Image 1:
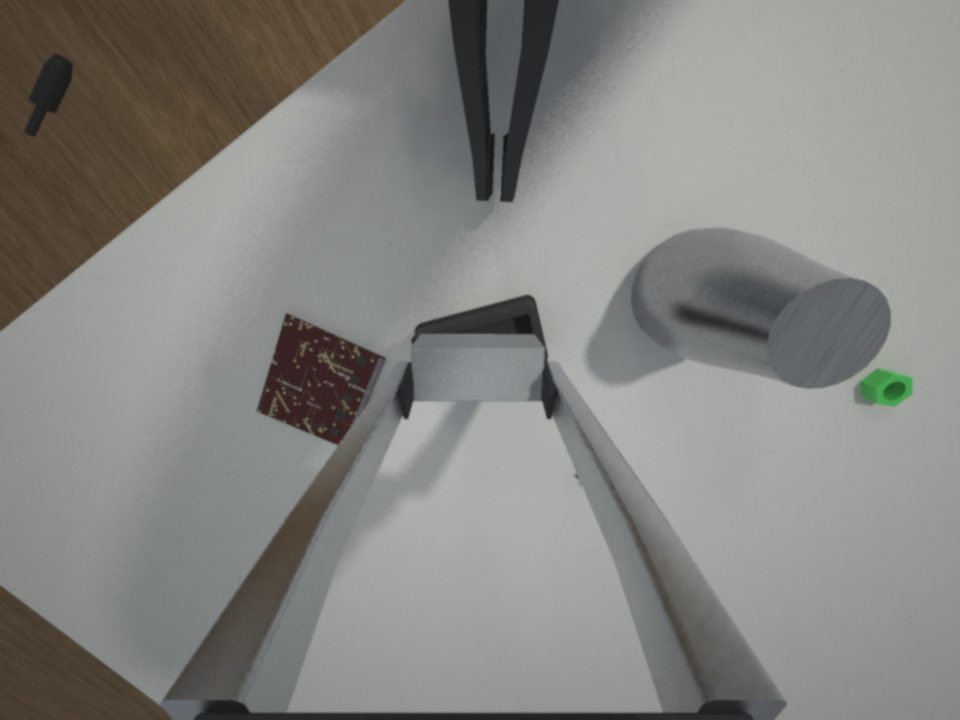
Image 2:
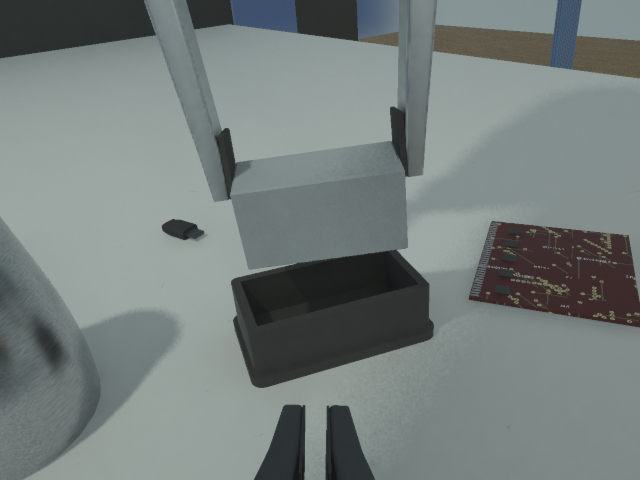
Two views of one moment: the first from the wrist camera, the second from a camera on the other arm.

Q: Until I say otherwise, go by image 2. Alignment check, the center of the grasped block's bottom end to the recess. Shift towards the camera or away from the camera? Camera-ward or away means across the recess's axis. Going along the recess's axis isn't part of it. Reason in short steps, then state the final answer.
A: Image 2: leading end at (325,241), recess at (327,282)
Image 1: leading end at (477,357), recess at (480,354)
Let g be the gap along the axis, d the offset away from image 2's camera, and s the offset to the right in image 2
s ≈ 0.8 mm
In image 2 it looks 14.9 mm out along the axis: 0.84 g + 0.55 d = 14.9
In image 1 it looks 1.5 mm out along the axis: 0.33 g + 0.94 d + 0.09 s = 1.5
Solving: g = 21.7 mm, d = -6.1 mm
Final answer: Away

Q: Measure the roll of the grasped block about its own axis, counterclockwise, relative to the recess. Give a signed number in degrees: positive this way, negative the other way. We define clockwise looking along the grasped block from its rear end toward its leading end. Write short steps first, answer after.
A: Across its leading end, its midline runs from (252,251) to (399,231)
Matched to the recess, that would run from (254,262) to (393,221)
So it's rolled about 16° clockwise
Final answer: -16

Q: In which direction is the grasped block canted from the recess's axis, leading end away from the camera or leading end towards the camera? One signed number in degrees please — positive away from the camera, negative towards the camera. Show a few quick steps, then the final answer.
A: Leading end at (325,241)
30 mm back along its center line: (315,166)
If it were straight, that would be at (319,163)
The difference has a component of 2.7 px towards the camera
At about 1.06 px/mm, that's 2.7 / 1.06 = 2.5 mm
Its rear end leans asin(2.5 / 30) = 5° that way, so its leading end points away from the camera
Final answer: +5

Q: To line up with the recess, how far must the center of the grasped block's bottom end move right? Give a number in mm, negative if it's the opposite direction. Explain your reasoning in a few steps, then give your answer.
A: Leading end at (325,241), recess at (327,282)
Gap along the axis ≈ 21.7 mm
Pushed straight in, it lands at (330,291)
Its miss has a component of 2.1 px right
Scale that way ≈ 2.59 px/mm
Offset = 2.1 / 2.59 = 0.8 mm
Final answer: -0.8

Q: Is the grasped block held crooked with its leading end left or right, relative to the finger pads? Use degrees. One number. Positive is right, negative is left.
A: +1

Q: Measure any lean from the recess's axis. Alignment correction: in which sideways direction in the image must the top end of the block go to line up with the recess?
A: Right
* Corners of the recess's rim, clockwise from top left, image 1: (418,342), (529,313), (542,366), (435,392)
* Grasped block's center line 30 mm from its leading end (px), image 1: (477,375)
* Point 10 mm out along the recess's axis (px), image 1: (479,360)
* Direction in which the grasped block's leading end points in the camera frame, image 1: [-0.01, -0.26, 0.97]
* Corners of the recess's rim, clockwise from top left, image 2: (240,281), (384,247), (419,284), (257,326)
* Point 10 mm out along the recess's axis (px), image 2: (325,260)
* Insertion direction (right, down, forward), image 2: [0.08, 0.88, 0.48]
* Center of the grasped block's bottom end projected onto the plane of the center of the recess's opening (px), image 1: (479,344)
